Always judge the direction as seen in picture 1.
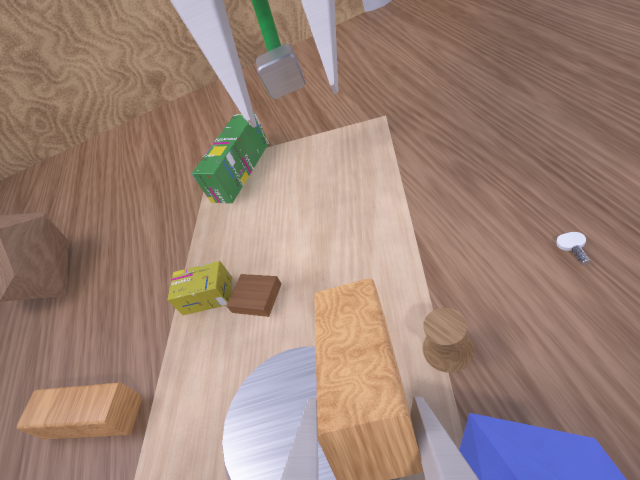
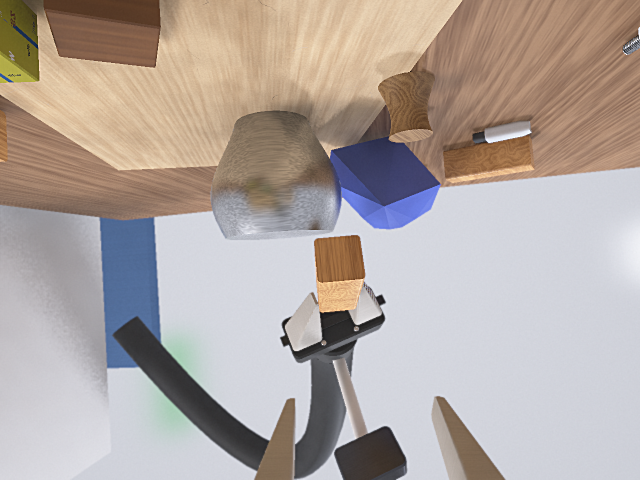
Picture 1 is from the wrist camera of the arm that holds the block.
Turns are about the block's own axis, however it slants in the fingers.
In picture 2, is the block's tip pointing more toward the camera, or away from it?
toward
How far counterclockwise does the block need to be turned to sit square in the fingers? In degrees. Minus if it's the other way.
-18
